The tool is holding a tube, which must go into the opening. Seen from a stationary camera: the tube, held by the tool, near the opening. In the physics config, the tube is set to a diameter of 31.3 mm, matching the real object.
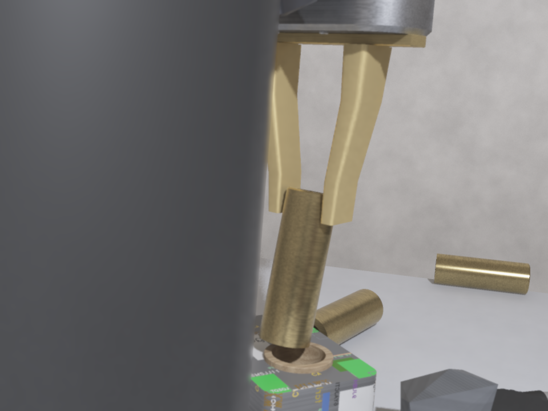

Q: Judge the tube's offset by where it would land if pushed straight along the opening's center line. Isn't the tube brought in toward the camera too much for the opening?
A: No
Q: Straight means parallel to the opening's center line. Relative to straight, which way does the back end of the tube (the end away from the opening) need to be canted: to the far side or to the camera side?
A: Camera side
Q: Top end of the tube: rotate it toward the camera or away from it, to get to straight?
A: Toward
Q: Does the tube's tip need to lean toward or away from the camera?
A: It needs to lean away from the camera.
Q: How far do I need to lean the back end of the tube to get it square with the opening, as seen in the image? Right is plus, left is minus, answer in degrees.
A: -7.2°
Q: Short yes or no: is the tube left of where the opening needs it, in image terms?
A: Yes
